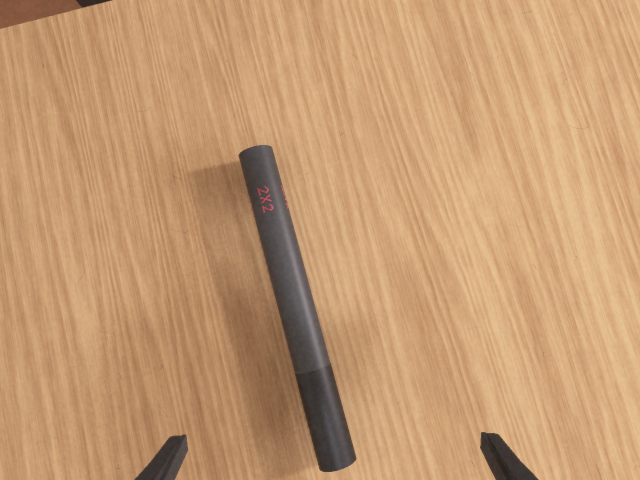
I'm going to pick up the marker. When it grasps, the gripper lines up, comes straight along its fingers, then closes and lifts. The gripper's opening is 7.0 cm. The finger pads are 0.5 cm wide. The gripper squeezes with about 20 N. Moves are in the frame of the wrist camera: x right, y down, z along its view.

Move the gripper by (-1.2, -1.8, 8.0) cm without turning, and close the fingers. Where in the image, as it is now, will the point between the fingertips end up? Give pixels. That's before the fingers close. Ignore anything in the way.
(297, 310)

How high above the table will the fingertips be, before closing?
1.5 cm

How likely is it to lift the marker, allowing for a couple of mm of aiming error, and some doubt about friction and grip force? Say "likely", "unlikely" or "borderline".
unlikely

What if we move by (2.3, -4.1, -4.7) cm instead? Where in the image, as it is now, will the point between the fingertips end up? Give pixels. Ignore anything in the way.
(513, 292)

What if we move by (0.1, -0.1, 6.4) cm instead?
(331, 362)

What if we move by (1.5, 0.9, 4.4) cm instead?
(372, 407)

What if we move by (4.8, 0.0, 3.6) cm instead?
(477, 389)

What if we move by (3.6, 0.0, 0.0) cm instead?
(484, 441)
